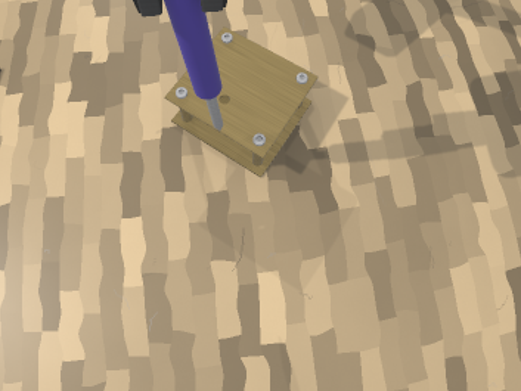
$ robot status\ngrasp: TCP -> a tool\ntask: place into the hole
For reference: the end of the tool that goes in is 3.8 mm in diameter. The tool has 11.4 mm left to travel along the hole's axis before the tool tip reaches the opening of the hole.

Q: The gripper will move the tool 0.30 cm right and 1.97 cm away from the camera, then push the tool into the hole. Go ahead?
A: No. Swing the tool's top 4° right, pivoting on its leading end. Then make that move, and slide it straight in.
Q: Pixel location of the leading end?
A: [219, 130]
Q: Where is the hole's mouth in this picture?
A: [224, 99]
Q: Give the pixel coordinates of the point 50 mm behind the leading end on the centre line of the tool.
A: [201, 63]
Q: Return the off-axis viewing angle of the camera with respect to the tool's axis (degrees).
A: 24°
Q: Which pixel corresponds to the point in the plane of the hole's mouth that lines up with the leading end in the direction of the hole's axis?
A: [221, 141]
